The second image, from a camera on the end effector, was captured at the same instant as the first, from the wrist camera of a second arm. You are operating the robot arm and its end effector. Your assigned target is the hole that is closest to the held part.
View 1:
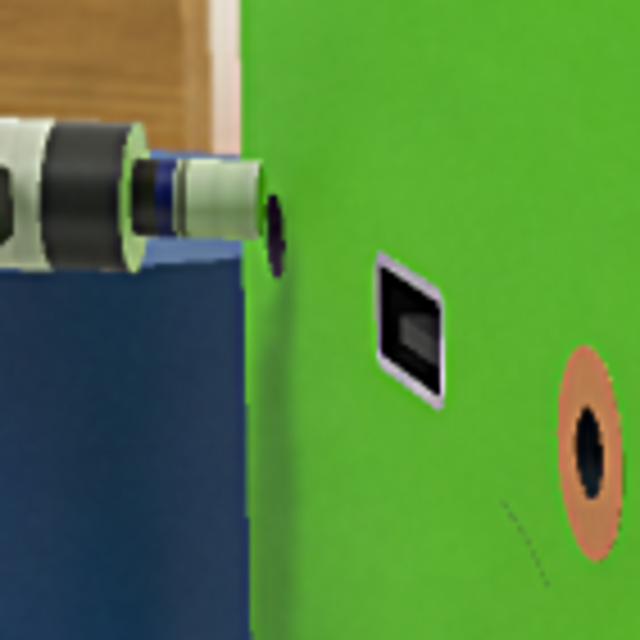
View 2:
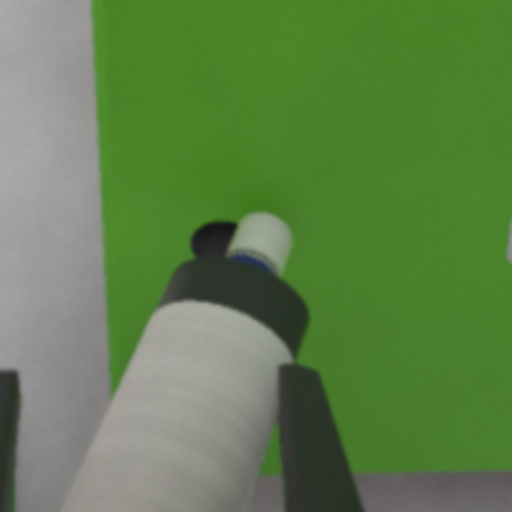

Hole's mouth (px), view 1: (274, 236)
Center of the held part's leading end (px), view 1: (260, 200)
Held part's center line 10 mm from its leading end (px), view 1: (92, 196)
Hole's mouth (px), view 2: (220, 243)
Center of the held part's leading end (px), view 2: (266, 233)
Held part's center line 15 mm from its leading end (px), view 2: (208, 377)
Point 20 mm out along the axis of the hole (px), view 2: (228, 454)
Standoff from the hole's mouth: 2 mm
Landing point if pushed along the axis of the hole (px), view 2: (265, 218)
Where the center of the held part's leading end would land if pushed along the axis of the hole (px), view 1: (288, 199)

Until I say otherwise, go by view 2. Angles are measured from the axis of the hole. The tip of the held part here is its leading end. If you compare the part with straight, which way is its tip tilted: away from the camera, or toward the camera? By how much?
Away from the camera, 1.9 degrees

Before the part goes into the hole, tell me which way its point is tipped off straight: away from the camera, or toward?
Away

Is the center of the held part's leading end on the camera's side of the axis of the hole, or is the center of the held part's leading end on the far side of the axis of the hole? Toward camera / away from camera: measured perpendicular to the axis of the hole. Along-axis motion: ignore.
Camera's side

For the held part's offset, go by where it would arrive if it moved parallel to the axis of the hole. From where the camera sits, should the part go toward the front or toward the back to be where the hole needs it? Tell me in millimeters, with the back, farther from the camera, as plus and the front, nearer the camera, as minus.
+3 mm

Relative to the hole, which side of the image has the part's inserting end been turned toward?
Right
